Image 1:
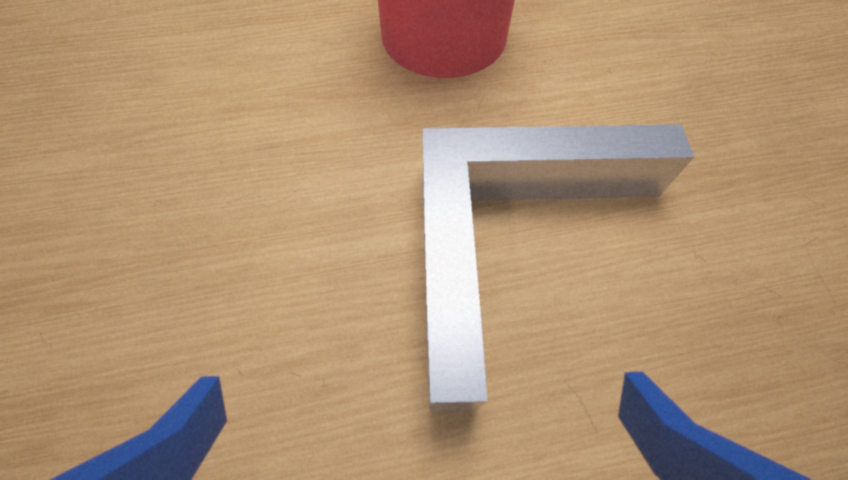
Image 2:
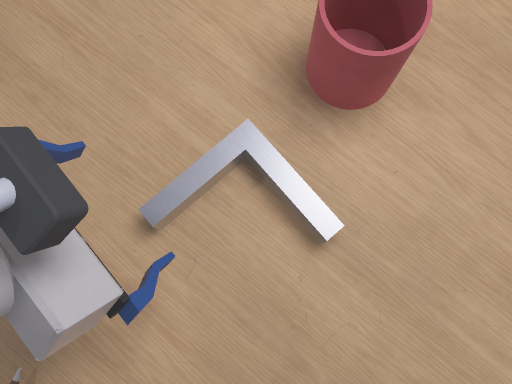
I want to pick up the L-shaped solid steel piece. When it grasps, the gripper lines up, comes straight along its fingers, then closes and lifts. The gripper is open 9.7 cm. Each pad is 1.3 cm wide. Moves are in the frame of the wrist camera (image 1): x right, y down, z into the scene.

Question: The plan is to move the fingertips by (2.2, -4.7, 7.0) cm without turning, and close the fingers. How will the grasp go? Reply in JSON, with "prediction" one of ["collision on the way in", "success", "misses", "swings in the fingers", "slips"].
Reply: {"prediction": "success"}
